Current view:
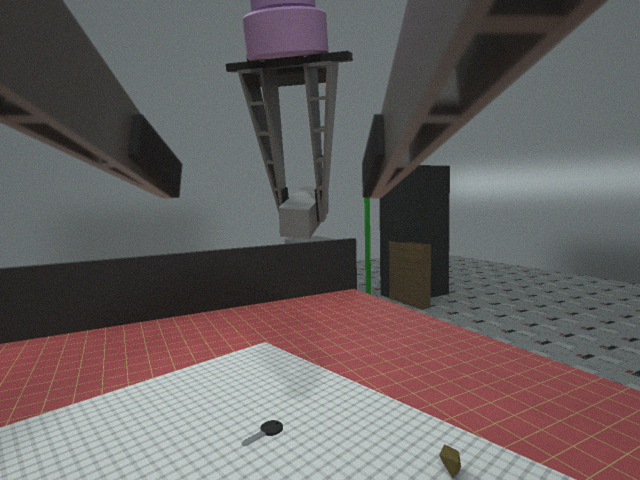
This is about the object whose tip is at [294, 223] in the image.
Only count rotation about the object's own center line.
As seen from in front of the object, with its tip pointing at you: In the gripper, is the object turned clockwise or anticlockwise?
clockwise

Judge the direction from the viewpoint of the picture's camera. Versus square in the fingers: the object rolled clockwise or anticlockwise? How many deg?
5° clockwise
